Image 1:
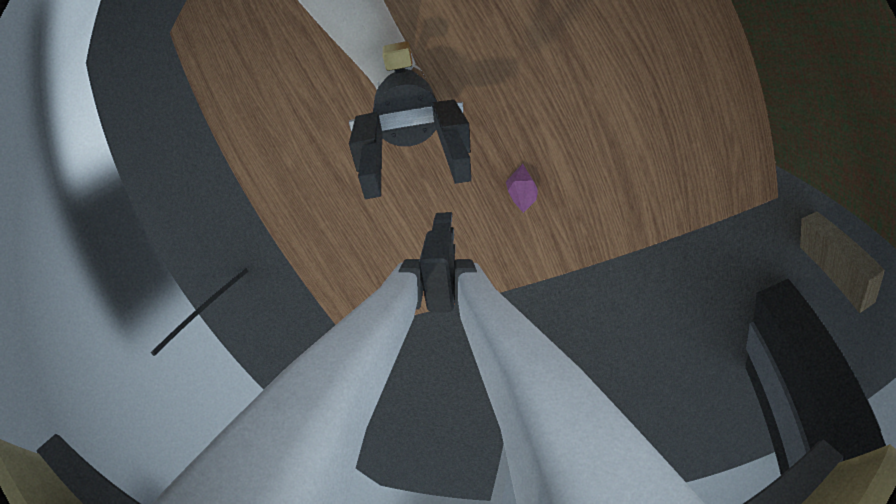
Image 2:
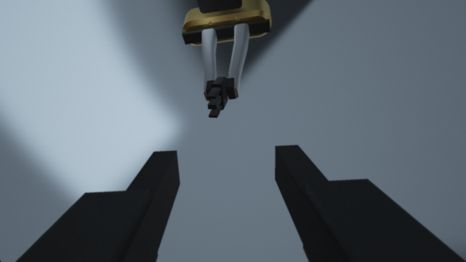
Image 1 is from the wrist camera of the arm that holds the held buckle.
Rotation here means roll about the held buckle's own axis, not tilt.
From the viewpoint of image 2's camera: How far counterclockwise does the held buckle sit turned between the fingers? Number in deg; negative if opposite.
-6.3

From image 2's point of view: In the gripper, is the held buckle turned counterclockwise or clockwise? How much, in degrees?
6.3° clockwise

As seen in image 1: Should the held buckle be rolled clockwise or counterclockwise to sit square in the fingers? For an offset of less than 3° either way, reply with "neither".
clockwise

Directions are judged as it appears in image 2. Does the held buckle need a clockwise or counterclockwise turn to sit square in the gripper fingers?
counterclockwise
